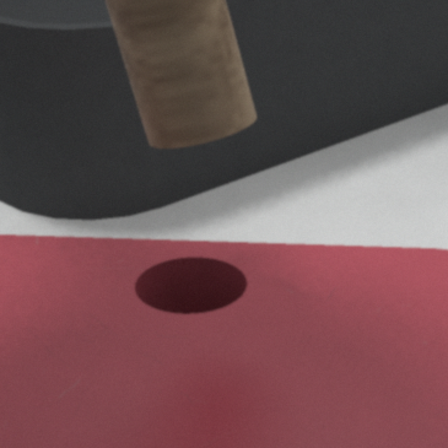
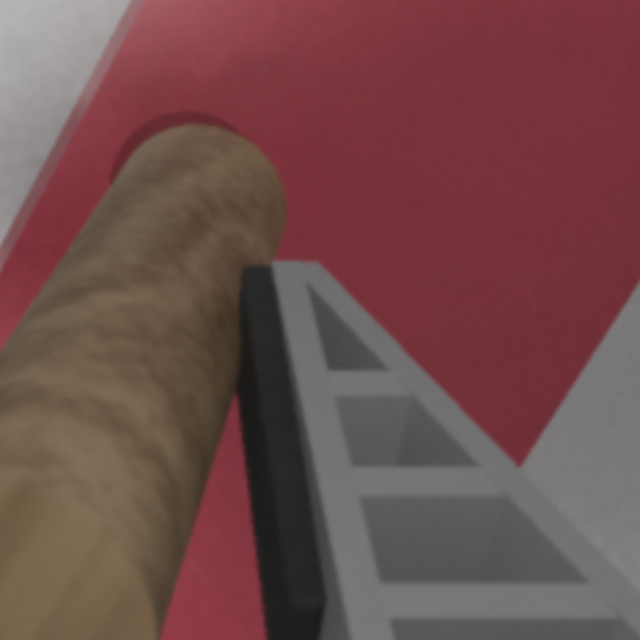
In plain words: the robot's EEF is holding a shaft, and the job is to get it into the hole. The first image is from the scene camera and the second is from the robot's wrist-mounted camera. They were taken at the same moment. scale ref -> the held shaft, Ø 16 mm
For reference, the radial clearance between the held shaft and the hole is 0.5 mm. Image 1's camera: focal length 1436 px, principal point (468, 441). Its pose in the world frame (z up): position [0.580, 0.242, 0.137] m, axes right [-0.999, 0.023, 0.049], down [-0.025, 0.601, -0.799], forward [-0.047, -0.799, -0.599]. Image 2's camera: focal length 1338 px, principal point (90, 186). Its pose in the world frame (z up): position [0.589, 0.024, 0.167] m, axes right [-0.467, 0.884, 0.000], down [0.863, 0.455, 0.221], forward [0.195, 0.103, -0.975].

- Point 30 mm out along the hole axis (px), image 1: (177, 102)

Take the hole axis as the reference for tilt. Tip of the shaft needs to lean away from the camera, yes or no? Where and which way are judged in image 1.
Yes

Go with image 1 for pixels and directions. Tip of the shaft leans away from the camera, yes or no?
No

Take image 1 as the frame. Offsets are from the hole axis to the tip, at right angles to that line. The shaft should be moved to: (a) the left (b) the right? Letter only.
a

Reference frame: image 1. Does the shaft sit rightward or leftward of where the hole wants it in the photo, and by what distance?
Rightward, 3.4 mm
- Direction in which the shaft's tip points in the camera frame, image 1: [0.19, 0.86, 0.46]
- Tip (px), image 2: (200, 207)
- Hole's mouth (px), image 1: (191, 284)
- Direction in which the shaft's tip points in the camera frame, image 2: [0.25, -0.35, 0.91]

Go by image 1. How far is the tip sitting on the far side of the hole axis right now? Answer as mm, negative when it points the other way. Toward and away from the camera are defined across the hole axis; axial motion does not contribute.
1.6

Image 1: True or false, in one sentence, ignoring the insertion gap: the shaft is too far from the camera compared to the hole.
True, it is too far from the camera.
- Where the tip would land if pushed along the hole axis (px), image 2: (182, 154)
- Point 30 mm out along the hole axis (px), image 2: (209, 260)
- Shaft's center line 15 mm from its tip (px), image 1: (173, 26)
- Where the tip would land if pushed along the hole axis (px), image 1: (212, 278)
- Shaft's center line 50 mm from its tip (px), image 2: (55, 511)
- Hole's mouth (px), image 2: (186, 186)
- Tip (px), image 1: (202, 129)

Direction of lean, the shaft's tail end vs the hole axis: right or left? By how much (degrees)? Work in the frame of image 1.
Left, 12.0°

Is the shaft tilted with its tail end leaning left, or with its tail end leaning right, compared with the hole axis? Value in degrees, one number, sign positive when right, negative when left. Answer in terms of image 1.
-12.0

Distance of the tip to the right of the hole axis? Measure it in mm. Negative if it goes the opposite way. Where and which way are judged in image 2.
-0.5
